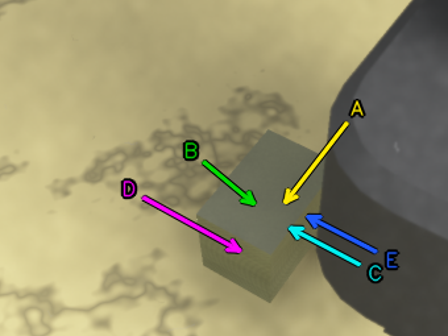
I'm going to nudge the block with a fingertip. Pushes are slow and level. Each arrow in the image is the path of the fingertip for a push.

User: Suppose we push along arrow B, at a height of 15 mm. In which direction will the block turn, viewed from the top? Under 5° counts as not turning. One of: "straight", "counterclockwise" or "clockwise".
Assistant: straight
